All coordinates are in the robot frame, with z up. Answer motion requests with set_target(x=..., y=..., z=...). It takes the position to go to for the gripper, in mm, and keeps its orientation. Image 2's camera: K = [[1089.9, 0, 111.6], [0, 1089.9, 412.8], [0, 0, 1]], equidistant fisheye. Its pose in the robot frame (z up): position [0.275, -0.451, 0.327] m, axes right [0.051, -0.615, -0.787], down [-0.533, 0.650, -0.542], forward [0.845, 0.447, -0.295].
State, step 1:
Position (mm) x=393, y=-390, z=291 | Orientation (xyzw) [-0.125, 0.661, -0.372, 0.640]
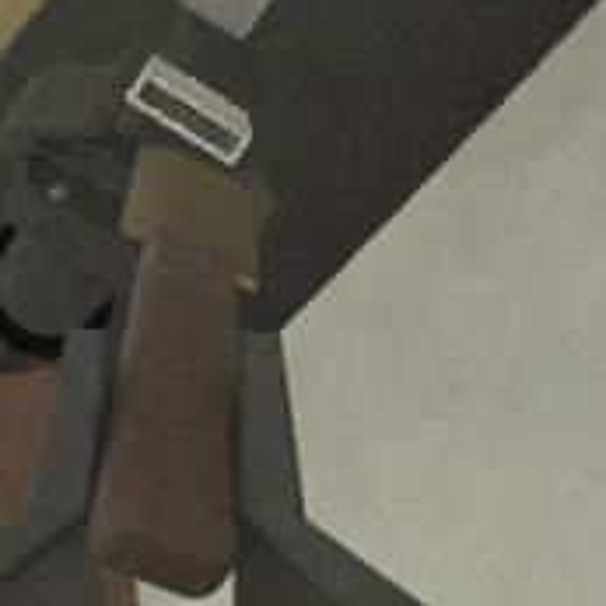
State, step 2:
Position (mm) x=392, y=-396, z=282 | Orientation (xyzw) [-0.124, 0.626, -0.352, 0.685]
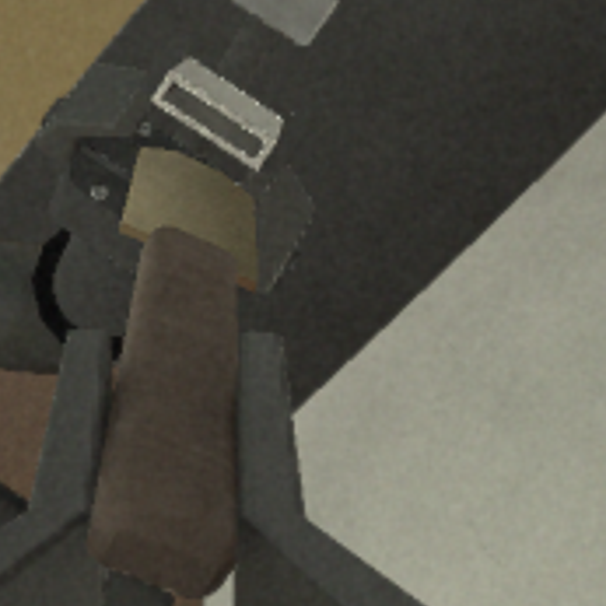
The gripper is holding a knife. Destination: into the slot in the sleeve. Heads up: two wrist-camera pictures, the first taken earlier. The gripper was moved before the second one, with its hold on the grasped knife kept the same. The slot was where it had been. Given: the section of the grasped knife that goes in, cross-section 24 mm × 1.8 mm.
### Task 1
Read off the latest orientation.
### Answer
[-0.124, 0.626, -0.352, 0.685]
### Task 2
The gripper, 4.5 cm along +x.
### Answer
set_target(x=437, y=-396, z=282)
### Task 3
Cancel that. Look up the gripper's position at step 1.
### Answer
x=393, y=-390, z=291
